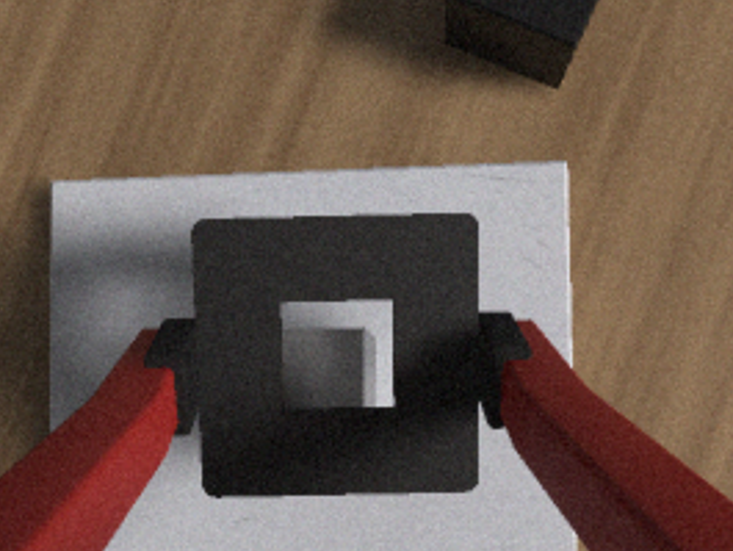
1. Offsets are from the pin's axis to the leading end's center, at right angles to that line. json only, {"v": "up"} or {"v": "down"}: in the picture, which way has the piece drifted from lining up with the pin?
{"v": "up"}
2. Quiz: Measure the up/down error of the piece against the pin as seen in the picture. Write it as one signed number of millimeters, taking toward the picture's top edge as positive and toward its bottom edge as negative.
+3.8 mm
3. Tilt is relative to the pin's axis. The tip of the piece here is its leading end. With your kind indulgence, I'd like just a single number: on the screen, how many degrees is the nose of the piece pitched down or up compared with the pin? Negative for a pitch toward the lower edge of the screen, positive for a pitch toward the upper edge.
+11°
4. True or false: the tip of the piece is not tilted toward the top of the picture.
False
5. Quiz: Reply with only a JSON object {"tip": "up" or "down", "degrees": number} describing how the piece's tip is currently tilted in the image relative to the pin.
{"tip": "up", "degrees": 11}
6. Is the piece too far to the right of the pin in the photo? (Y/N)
Y
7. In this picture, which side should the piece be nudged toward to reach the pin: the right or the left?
It should be nudged toward the left.
